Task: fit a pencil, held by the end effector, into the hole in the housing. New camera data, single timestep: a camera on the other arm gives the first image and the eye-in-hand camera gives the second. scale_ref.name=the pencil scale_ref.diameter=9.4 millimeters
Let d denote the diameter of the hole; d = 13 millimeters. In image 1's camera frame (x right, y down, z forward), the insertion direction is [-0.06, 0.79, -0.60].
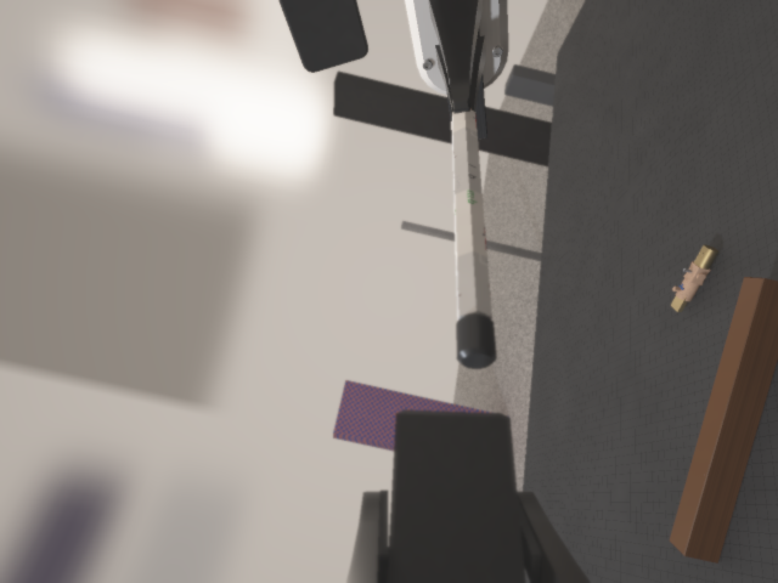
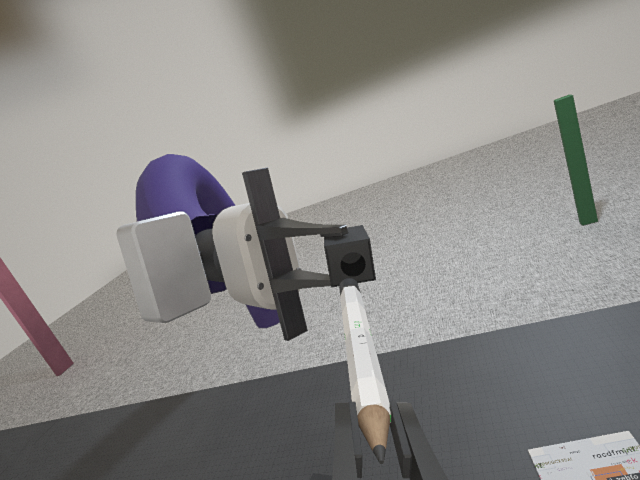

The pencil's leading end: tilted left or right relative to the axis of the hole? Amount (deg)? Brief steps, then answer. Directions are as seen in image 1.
Leading end at (476, 361)
50 mm back along its center line: (468, 212)
If it were straight, that would be at (468, 212)
The difference has a component of 0.0 px right
At about 3.43 px/mm, that's 0.0 / 3.43 = 0.0 mm
Its rear end leans asin(0.0 / 50) = 0° that way
Answer: 0°

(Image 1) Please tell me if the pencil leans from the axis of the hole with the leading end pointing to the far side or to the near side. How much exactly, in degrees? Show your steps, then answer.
Leading end at (476, 361)
50 mm back along its center line: (468, 212)
If it were straight, that would be at (468, 212)
The difference has a component of 0.0 px to the far side
At about 2.48 px/mm, that's 0.0 / 2.48 = 0.0 mm
Its rear end leans asin(0.0 / 50) = 0° that way
Answer: 0°

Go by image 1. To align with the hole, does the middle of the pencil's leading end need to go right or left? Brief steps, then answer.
Leading end at (476, 361), hole at (451, 433)
Gap along the axis ≈ 15.9 mm
Pushed straight in, it lands at (480, 427)
Its miss has a component of 29.4 px right
Scale that way ≈ 4.64 px/mm
Offset = 29.4 / 4.64 = 6.3 mm
Answer: left

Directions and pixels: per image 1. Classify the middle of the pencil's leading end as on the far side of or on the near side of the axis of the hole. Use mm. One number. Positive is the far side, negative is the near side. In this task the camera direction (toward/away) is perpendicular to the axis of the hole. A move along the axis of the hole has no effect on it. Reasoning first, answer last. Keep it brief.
Image 1: leading end at (476, 361), hole at (451, 433)
Image 2: leading end at (348, 286), hole at (353, 264)
Let g be the gap along the axis, d the offset away from image 1's camera, and s the offset to the right in image 1
s ≈ 6.3 mm
In image 1 it looks 16.2 mm out along the axis: 0.93 g - 0.36 d + 0.01 s = 16.2
In image 2 it looks -4.6 mm across the axis (right is positive): 0.99 d - 0.17 s = -4.6
Solving: g = 16.0 mm, d = -3.6 mm
Answer: -3.6
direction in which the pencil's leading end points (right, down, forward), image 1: [-0.06, 0.79, -0.60]
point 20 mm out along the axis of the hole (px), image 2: (356, 276)
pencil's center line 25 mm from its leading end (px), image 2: (352, 306)
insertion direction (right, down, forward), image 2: [0.01, -0.21, 0.98]
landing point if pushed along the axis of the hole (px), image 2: (347, 276)

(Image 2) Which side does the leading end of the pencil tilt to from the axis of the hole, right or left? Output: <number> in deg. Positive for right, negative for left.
0
